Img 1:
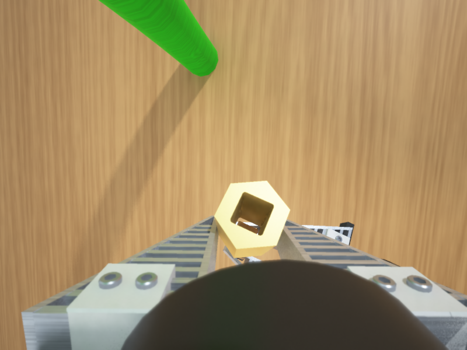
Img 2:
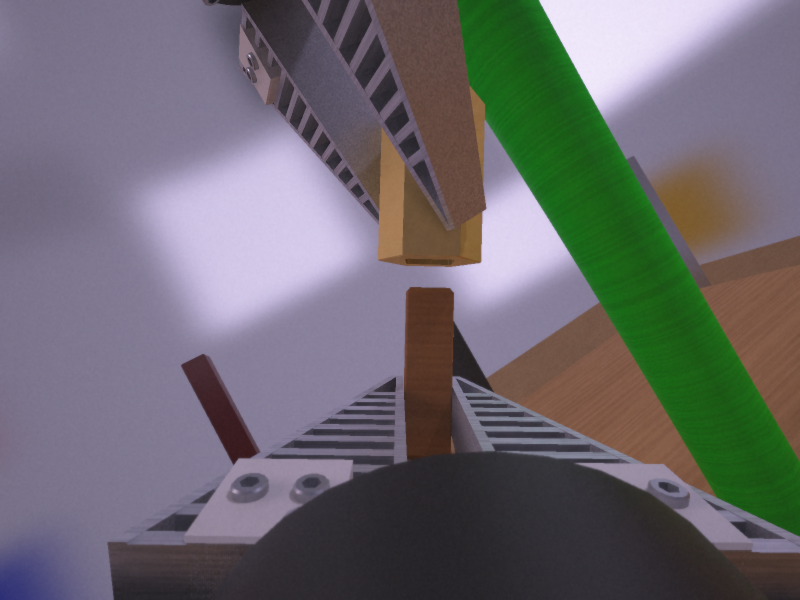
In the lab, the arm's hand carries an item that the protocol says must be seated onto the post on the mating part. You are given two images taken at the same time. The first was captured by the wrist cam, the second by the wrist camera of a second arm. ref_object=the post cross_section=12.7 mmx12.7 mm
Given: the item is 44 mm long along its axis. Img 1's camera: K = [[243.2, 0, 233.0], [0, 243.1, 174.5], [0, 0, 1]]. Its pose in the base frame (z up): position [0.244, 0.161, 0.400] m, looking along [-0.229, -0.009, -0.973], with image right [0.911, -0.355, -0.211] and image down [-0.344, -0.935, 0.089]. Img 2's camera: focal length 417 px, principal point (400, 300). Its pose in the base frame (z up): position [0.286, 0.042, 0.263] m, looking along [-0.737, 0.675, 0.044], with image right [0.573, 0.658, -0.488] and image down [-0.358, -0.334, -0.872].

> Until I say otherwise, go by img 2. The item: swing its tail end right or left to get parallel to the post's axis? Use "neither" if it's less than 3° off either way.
neither
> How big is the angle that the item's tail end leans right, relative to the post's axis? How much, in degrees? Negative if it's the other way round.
0
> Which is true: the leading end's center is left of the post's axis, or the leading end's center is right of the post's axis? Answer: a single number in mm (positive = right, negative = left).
-0.2
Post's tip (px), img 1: (244, 234)
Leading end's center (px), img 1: (245, 232)
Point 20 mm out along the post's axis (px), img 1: (246, 228)
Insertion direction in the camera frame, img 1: [-0.02, 0.38, 0.92]
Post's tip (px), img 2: (429, 288)
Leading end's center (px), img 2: (429, 261)
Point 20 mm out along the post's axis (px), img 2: (430, 216)
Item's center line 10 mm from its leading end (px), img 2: (430, 226)
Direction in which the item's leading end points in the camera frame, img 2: [-0.03, 1.00, -0.02]
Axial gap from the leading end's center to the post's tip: 7.3 mm
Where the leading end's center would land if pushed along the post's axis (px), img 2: (428, 288)
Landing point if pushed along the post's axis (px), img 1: (244, 235)
